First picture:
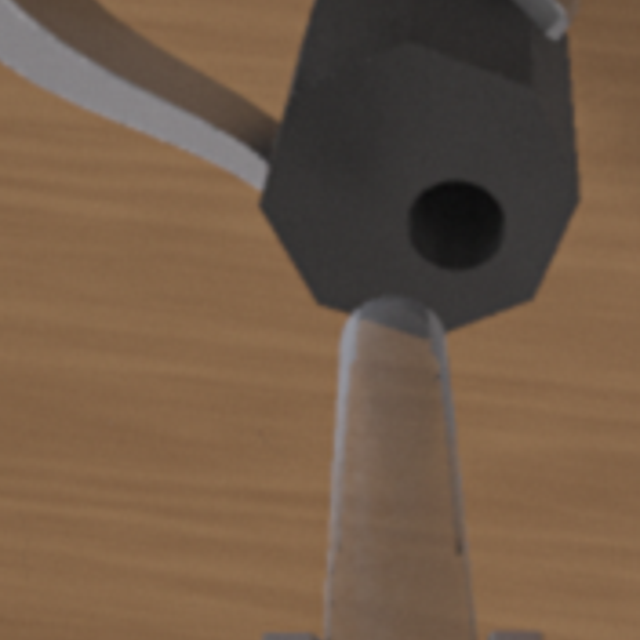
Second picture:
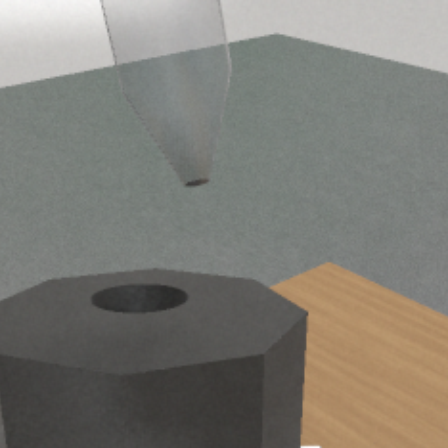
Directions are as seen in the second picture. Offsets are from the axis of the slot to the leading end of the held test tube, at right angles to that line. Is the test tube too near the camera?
Yes
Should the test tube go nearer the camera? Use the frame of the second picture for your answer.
No
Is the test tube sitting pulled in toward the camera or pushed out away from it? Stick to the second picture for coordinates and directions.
Pulled in toward the camera, 4.1 mm.
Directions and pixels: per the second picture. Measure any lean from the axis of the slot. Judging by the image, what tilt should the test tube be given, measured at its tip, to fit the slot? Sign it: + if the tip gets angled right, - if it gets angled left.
-11°
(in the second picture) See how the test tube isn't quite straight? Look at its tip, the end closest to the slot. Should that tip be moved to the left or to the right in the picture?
Left
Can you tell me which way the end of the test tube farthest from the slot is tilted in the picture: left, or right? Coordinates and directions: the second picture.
Left
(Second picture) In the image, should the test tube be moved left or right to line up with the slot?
Left
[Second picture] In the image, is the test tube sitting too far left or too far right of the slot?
Right
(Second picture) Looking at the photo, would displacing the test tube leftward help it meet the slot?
Yes
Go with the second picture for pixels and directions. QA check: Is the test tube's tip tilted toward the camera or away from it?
The tip is tilted 4° away from the camera.
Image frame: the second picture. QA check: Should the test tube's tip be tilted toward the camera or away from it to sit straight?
The tip should be tilted 4° toward the camera.
